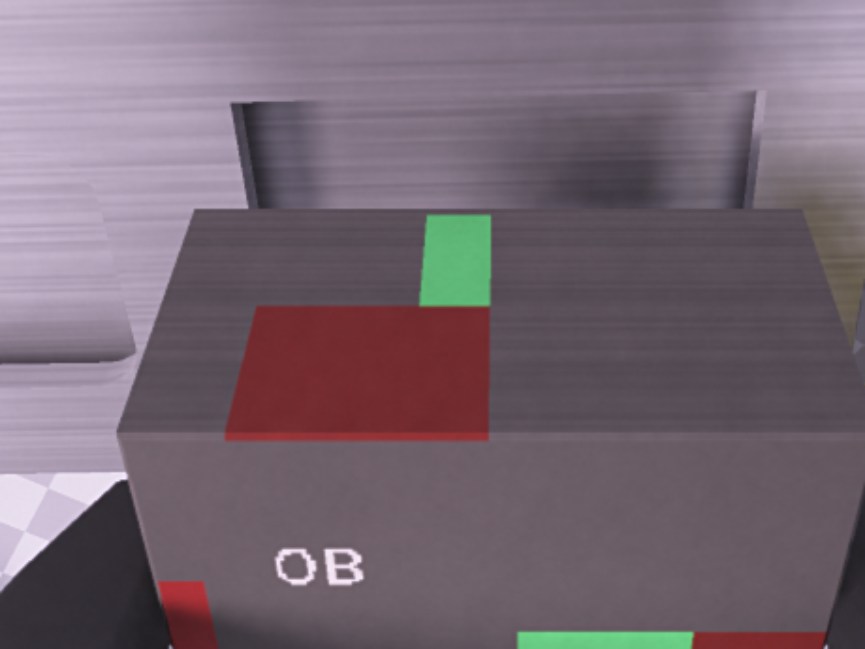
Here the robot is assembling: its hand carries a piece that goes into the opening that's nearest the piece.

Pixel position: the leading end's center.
(498, 384)
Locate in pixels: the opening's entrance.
(501, 269)
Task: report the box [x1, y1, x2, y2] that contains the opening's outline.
[230, 90, 766, 417]
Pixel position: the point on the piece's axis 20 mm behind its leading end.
(498, 527)
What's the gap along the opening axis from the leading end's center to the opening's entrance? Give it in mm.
23.0 mm
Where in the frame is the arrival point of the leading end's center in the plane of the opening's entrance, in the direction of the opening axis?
(498, 259)
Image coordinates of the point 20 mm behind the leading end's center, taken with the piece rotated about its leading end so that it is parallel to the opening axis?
(498, 525)
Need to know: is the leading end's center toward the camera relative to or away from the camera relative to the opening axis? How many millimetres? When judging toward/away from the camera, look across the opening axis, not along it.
1.3 mm toward
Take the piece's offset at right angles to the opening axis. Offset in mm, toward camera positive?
1.3 mm
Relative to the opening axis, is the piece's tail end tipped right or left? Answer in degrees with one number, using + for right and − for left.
0
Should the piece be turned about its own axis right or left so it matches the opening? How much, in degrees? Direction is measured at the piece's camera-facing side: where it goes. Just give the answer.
1 degree left
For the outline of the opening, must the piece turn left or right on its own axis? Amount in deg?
1 degree left
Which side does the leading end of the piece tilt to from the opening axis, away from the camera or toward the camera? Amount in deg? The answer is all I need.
1 degree toward
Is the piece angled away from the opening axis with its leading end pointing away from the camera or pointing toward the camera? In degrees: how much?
1 degree toward
